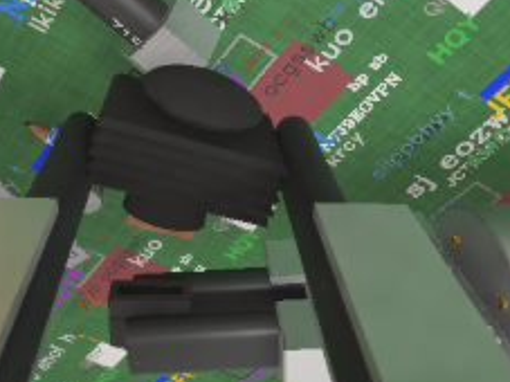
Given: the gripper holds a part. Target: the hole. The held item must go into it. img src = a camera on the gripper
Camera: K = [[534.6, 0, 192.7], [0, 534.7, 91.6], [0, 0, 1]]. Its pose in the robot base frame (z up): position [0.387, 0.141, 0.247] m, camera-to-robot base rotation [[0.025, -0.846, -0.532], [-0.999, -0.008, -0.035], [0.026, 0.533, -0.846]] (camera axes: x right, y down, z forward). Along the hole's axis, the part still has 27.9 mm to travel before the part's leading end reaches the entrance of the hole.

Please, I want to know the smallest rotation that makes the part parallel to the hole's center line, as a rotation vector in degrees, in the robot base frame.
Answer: [3, 0, 15]
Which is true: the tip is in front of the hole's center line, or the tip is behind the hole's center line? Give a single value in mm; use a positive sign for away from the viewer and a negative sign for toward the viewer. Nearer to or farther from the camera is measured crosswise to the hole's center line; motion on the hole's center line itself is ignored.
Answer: -2
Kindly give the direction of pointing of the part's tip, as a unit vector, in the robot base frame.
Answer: [-0.95, 0.27, 0.17]
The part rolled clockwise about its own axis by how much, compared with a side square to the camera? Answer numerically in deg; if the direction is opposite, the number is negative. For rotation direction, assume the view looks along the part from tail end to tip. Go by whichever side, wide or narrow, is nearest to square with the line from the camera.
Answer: -8
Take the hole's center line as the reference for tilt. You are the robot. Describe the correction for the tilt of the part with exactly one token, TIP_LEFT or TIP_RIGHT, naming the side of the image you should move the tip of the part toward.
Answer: TIP_RIGHT
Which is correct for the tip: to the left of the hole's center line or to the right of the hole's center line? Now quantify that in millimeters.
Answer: right, 3 mm
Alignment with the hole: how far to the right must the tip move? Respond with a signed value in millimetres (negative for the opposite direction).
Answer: -3
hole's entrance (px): (150, 290)
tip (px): (158, 229)
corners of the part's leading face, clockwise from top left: (127, 218), (189, 233), (189, 240), (126, 224)
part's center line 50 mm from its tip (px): (201, 101)
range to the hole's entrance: 21.0 cm
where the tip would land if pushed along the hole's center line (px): (158, 293)
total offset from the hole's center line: 3 mm
